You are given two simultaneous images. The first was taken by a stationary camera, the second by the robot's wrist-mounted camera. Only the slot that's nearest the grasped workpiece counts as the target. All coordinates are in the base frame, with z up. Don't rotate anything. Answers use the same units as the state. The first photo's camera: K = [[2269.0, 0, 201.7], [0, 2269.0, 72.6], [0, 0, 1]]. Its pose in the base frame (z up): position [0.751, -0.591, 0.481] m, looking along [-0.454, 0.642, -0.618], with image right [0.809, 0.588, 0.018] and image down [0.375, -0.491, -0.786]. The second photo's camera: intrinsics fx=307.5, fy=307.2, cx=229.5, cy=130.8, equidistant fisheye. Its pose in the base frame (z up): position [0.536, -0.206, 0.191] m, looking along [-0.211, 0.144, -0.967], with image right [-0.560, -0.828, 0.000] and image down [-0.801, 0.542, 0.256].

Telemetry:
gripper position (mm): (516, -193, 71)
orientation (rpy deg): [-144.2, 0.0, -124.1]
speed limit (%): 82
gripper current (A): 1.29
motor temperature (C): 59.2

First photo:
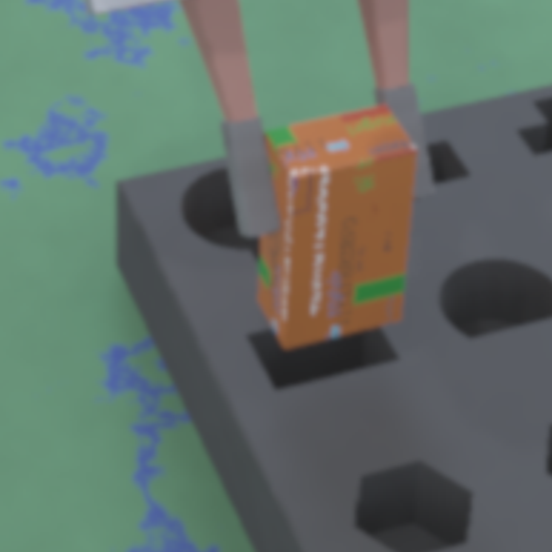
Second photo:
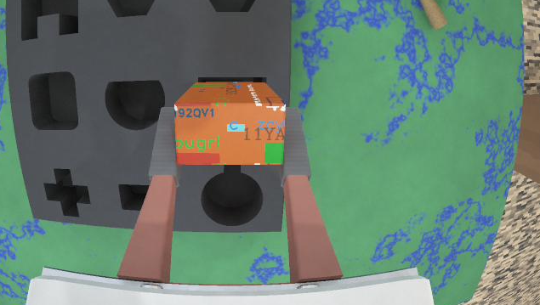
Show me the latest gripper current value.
1.29 A
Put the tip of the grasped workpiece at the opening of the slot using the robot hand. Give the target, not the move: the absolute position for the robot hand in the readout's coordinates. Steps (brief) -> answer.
Now at (516, -193, 71)
Move by (-1, -1, -14)
x: 516 - 1 = 515
y: -193 - 1 = -194
z: 71 - 14 = 57
=> (515, -194, 57)
